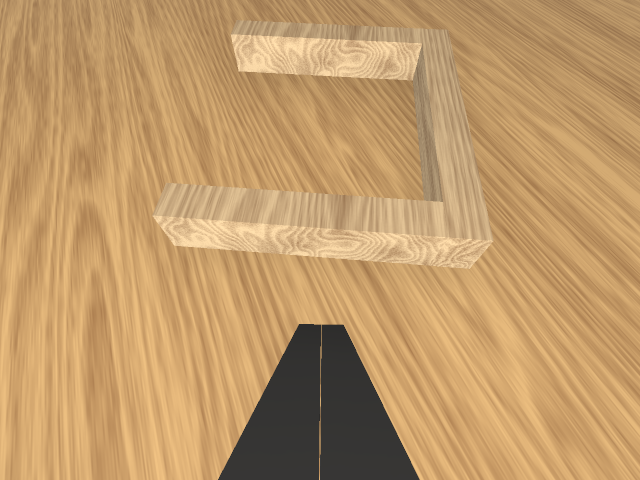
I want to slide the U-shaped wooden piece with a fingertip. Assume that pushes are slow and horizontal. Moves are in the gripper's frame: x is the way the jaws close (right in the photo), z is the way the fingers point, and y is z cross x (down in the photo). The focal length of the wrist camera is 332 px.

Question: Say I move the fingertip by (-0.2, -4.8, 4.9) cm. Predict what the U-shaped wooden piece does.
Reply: It slides, and turns clockwise by about 5° (seen from above).

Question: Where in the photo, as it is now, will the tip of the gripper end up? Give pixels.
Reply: (318, 172)

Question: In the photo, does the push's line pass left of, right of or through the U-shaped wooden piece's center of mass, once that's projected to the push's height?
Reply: Left of it

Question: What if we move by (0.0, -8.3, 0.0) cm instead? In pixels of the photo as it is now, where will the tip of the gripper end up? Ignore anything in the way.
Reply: (324, 38)

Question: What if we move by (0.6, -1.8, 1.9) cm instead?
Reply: (340, 263)

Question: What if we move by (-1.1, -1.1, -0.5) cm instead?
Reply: (284, 311)
